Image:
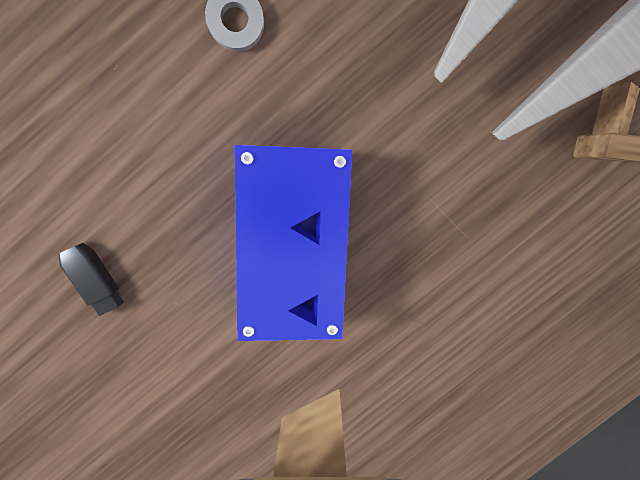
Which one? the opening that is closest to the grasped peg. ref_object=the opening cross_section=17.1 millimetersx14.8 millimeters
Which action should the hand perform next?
Tilt the grasped peg's back end 6 deg right, pivoting on its tip. Turn it 2 deg clockwise, as seen from its back end. Move the grasped peg 2 mm right and 10 mm farther from the camera. Then slide it straight in.
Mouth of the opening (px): (307, 310)
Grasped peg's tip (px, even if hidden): (320, 414)
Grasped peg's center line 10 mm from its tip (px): (320, 446)
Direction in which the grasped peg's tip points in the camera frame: [0.00, -0.23, 0.97]
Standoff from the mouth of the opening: 87 mm
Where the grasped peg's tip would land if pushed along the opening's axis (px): (300, 292)
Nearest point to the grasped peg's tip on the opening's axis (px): (332, 446)
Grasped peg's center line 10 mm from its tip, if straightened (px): (324, 445)
